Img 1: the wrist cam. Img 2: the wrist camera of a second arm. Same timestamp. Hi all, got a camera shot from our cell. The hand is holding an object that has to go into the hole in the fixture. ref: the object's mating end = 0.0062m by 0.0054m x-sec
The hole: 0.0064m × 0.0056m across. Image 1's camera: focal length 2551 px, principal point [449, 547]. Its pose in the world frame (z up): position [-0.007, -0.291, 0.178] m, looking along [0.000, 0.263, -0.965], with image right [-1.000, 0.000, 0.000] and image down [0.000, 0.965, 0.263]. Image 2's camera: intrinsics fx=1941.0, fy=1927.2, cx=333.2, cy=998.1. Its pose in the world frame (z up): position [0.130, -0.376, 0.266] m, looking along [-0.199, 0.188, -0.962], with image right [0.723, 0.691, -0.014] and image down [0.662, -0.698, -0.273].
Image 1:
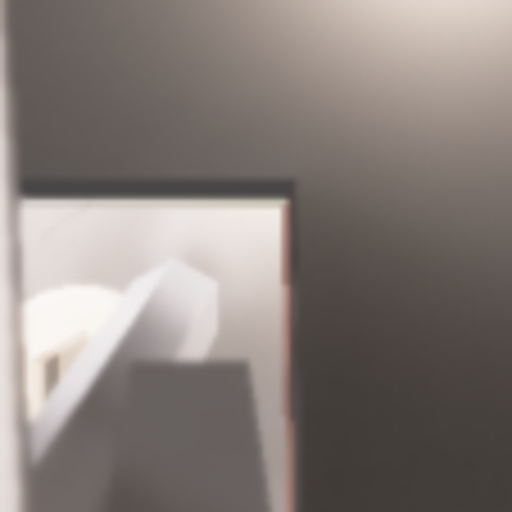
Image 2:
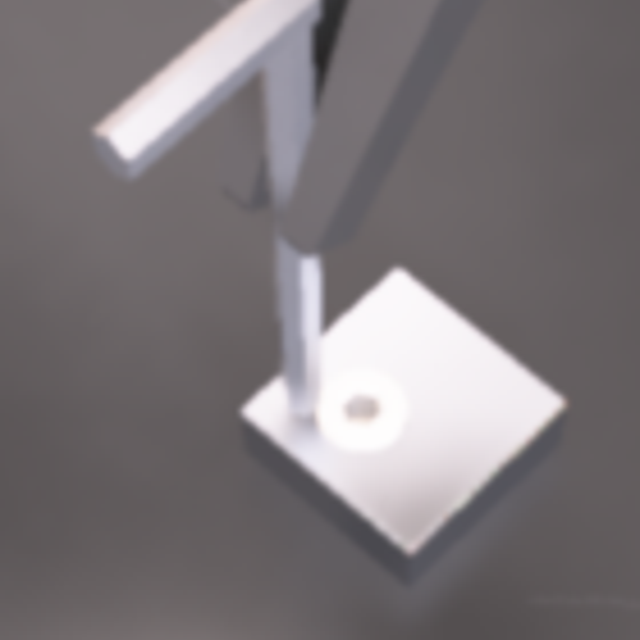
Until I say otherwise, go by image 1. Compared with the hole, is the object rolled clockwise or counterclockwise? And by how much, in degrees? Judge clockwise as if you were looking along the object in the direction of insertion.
0 degrees

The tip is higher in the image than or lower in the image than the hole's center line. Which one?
higher
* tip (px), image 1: [176, 304]
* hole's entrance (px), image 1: [84, 388]
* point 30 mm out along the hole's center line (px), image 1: [8, 500]
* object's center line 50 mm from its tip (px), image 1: [63, 492]
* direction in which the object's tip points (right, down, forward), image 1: [0.00, -0.26, 0.96]
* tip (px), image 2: [303, 399]
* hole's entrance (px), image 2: [361, 406]
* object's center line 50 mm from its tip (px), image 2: [291, 168]
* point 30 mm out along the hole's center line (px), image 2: [361, 279]
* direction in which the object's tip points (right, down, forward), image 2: [0.01, 0.27, 0.96]
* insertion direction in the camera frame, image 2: [0.01, 0.27, 0.96]
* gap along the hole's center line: 1.7 mm
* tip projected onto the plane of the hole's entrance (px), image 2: [303, 405]
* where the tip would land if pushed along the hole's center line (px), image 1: [178, 300]

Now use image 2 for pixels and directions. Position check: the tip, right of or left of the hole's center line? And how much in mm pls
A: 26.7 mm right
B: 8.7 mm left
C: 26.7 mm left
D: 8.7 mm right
B

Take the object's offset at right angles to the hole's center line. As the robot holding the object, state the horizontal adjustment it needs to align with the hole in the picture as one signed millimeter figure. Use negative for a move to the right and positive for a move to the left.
-8.7 mm
